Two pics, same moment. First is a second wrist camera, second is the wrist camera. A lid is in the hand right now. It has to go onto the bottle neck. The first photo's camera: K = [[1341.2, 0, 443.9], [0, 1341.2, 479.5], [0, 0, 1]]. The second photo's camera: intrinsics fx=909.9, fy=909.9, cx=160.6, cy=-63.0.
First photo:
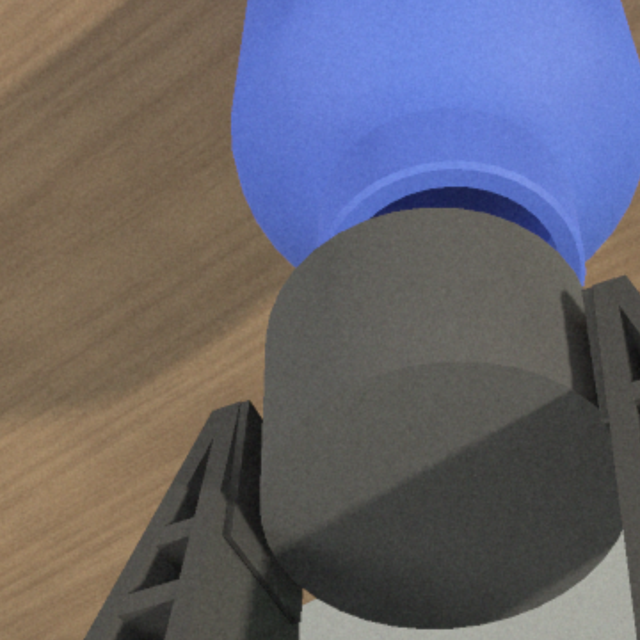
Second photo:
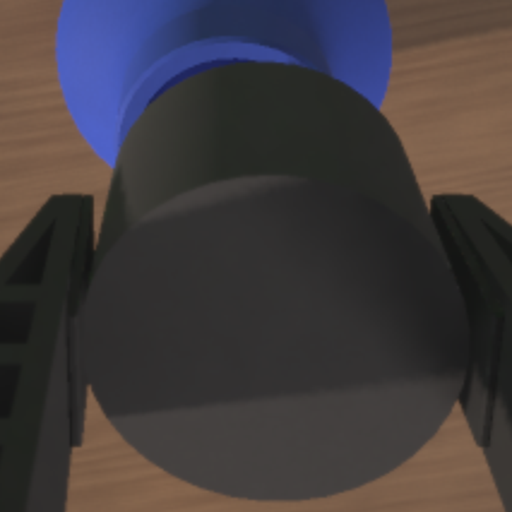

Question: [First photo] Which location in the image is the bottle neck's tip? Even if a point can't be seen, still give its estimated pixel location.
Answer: x=451, y=282
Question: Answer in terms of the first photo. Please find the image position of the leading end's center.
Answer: x=430, y=347
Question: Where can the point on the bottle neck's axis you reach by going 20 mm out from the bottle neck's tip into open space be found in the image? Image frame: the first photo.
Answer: x=459, y=385
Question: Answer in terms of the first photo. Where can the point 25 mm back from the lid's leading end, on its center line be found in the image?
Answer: x=446, y=492
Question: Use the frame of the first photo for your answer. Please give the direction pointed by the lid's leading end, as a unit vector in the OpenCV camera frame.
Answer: [-0.08, -0.69, 0.72]
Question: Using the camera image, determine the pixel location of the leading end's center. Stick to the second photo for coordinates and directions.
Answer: x=260, y=199
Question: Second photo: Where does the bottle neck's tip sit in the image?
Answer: x=232, y=148
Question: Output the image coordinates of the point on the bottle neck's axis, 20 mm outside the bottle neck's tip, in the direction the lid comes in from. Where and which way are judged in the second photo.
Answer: x=240, y=230
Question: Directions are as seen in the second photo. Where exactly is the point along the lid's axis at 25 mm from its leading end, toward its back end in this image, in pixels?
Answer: x=271, y=331
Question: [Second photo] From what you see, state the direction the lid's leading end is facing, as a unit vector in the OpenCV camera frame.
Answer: [0.06, -0.27, 0.96]
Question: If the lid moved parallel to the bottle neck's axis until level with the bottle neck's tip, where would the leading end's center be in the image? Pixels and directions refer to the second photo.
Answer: x=254, y=152
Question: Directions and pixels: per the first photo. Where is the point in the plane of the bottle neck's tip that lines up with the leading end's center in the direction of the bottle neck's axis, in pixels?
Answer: x=427, y=287
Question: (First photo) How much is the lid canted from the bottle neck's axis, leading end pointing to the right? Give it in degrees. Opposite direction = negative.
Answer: -2
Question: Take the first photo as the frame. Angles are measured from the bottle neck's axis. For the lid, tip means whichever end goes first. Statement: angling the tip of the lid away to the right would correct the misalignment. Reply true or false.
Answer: true
